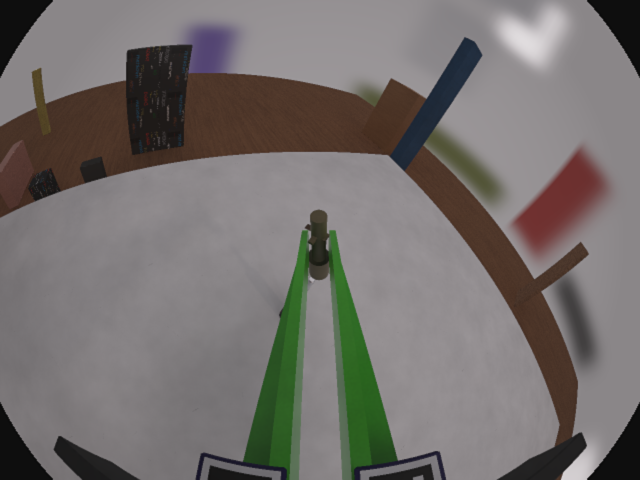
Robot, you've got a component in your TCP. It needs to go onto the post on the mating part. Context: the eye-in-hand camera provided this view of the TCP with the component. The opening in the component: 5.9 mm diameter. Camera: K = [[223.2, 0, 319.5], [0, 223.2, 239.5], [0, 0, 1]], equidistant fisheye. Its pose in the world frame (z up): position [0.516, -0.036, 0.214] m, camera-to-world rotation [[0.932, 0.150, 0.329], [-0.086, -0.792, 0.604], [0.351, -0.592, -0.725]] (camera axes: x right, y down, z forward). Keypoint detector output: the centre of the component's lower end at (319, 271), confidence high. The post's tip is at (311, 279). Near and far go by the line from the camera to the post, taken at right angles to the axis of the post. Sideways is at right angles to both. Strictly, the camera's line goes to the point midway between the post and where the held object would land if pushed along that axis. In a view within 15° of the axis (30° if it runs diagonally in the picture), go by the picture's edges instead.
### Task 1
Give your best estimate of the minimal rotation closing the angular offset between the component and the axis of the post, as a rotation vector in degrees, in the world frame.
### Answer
[-4, 21, 0]
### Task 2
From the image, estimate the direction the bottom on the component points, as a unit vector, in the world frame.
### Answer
[0.36, 0.06, -0.93]
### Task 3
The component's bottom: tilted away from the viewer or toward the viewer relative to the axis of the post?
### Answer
away
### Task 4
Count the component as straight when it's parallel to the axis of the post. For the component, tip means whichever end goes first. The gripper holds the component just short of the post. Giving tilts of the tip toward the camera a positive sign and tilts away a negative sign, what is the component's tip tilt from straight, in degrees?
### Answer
-15°
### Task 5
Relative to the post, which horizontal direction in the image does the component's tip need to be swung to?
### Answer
Left
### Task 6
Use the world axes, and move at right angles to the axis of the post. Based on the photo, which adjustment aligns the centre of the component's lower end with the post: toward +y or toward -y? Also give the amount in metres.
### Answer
+y, 0.0025 m
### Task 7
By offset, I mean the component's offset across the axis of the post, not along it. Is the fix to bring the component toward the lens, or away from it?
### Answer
Away from the lens, 2.5 mm.
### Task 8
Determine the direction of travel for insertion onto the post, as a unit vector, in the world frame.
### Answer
[0.00, 0.00, -1.00]
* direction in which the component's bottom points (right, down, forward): [0.00, 0.56, 0.83]
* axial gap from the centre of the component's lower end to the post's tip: 0.0158 m
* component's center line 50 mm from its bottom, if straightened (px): (355, 220)
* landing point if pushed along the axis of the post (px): (311, 282)
